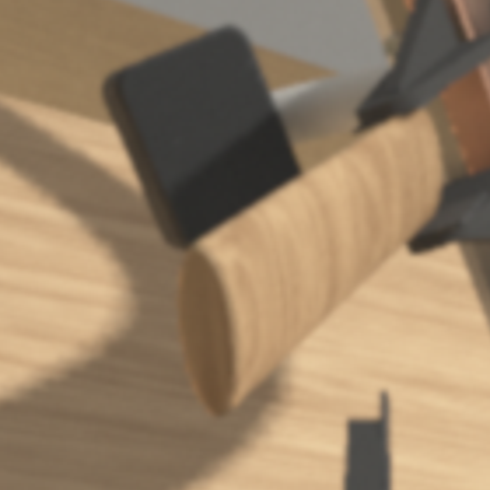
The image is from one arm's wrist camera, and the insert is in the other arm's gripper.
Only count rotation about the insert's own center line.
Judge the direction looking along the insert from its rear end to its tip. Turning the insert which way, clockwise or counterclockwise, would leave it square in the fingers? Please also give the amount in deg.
16 deg clockwise

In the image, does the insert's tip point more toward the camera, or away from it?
Toward

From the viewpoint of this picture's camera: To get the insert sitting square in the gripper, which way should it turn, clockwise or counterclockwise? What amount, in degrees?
16 deg counterclockwise

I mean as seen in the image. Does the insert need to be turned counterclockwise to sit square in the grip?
Yes

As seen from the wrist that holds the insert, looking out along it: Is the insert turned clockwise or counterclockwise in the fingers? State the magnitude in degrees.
16 deg counterclockwise
